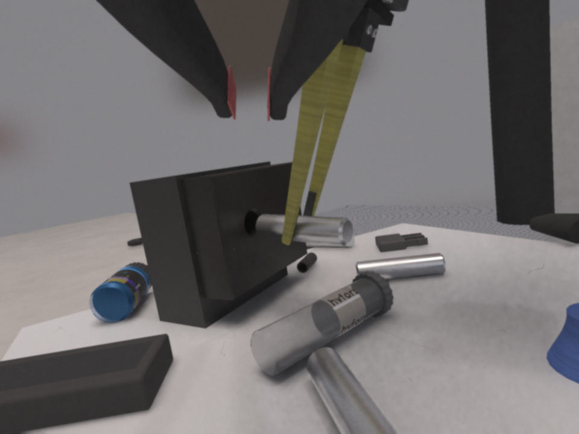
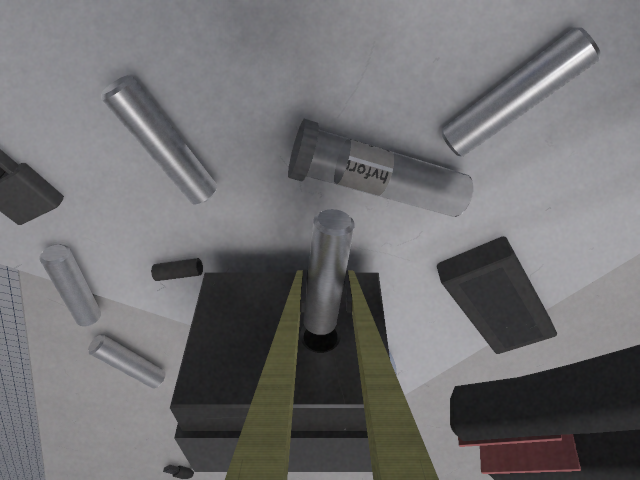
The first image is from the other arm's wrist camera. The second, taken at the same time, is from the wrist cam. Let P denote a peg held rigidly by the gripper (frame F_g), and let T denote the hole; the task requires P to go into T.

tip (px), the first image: (262, 226)
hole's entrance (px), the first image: (253, 223)
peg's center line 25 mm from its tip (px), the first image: (296, 228)
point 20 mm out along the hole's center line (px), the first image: (281, 221)
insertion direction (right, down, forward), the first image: [-0.84, 0.04, 0.54]
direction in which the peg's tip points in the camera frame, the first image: [-0.80, -0.03, 0.60]
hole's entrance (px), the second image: (320, 334)
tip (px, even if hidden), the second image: (319, 323)
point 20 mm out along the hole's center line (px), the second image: (320, 306)
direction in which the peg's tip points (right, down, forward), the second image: [-0.09, 0.76, 0.65]
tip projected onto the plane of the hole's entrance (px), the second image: (319, 330)
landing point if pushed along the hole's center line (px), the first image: (254, 226)
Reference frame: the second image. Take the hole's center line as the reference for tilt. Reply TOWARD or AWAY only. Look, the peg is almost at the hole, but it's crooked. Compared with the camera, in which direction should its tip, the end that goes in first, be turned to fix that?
AWAY
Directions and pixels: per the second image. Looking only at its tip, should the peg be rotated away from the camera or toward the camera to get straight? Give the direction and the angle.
Away from the camera, 3°
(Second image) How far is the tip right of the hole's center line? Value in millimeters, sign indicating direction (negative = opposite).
-0.5
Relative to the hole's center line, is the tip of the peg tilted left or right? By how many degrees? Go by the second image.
5 degrees left
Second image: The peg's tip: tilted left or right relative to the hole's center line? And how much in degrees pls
5 degrees left
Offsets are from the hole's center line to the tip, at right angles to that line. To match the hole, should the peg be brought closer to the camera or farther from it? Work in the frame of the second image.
Closer
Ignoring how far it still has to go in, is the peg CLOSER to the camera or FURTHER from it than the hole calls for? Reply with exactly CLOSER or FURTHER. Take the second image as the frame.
FURTHER
